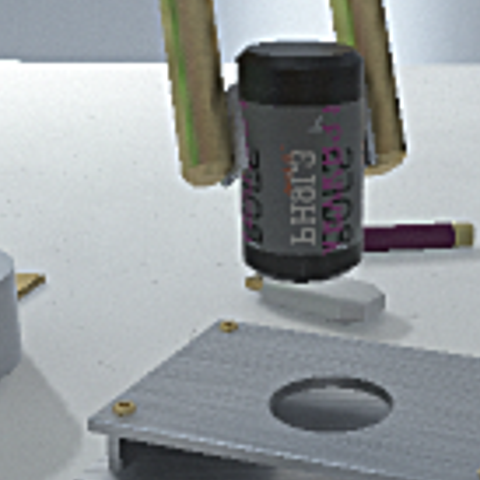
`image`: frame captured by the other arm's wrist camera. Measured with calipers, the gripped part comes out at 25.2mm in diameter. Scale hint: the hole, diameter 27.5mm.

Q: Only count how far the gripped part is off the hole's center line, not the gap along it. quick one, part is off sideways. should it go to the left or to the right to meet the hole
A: to the right
